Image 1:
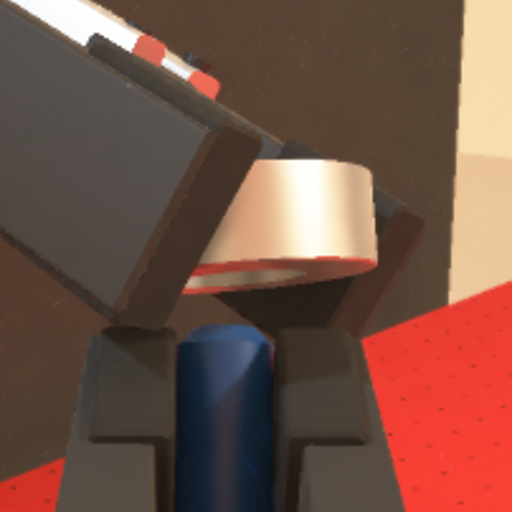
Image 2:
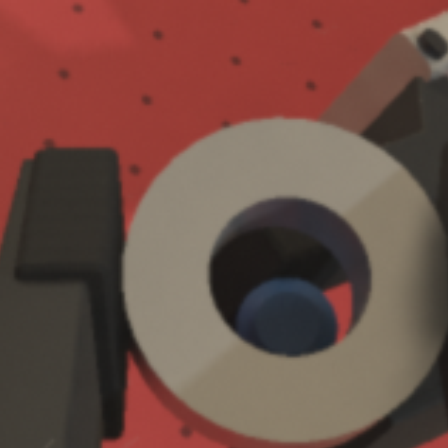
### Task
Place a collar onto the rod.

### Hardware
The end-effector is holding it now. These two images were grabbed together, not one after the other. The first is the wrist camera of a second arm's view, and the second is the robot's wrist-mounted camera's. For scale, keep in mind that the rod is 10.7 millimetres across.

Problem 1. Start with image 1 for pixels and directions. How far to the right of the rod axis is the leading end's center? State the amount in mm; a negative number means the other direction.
+1.4

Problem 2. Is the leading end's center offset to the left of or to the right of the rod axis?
right

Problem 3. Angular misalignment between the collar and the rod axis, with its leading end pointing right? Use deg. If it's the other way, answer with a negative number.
+5

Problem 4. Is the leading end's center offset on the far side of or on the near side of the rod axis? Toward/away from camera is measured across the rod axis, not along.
far side

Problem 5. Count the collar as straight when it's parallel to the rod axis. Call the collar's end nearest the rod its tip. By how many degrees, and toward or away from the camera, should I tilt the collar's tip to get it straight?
4 degrees, toward the camera.

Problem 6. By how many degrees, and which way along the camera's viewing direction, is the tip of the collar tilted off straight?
4° away from the camera
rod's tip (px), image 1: [224, 328]
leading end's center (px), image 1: [237, 278]
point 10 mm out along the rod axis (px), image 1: [225, 238]
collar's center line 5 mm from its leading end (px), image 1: [233, 233]
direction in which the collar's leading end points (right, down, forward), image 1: [0.08, 1.00, 0.01]
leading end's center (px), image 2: [276, 300]
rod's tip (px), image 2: [287, 322]
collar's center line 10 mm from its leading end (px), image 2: [290, 275]
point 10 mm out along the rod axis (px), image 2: [290, 297]
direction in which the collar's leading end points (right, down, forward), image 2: [-0.11, 0.24, 0.96]
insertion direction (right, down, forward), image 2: [0.00, 0.27, 0.96]
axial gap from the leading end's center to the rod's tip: 5.6 mm
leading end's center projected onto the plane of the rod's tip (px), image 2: [275, 314]
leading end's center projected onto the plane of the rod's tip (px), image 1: [237, 329]

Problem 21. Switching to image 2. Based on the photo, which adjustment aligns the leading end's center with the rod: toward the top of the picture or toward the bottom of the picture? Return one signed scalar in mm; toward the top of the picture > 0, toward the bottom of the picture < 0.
-0.8

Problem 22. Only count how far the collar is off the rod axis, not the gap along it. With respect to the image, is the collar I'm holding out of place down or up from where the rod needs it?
up
